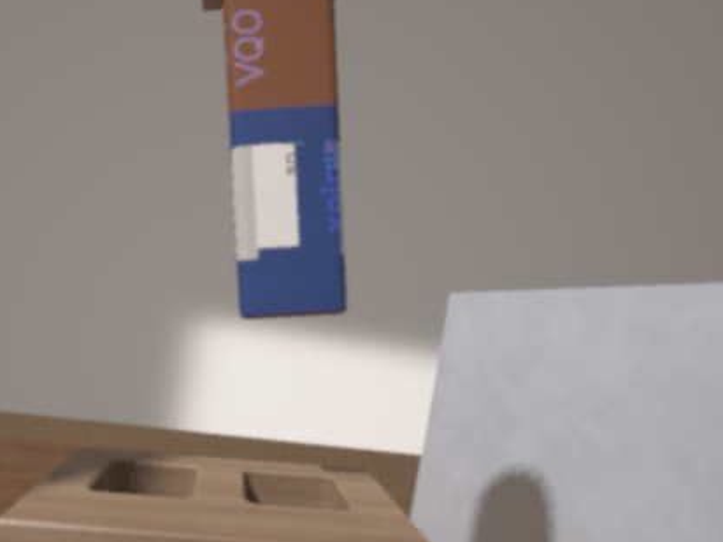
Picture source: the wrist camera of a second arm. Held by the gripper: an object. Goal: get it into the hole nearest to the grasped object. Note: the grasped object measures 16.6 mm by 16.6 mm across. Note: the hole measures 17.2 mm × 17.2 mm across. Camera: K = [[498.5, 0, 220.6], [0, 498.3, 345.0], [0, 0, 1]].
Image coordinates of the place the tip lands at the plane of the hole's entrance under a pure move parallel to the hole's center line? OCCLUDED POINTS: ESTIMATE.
(275, 490)
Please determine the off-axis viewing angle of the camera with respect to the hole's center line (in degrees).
72
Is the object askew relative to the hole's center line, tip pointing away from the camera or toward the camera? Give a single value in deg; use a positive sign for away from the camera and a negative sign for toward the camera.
1
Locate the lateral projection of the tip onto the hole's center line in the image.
(307, 317)
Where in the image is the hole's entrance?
(293, 487)
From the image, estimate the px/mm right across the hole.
5.7
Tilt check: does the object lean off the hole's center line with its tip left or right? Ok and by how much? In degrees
7° right
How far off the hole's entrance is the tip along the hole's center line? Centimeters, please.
3.01 cm
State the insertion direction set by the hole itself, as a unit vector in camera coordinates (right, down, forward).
[-0.07, 1.00, 0.06]
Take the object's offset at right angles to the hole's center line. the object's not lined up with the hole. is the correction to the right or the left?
to the right
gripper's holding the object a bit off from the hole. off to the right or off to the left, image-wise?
to the left
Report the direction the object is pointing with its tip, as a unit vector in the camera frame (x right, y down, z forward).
[0.06, 1.00, 0.06]
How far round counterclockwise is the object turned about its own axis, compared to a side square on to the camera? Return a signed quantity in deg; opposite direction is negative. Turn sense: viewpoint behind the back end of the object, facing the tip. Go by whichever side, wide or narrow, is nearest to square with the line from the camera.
6
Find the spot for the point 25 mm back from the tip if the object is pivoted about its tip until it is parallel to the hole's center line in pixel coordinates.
(300, 166)
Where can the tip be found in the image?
(289, 316)
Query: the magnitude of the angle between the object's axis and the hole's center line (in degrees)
7
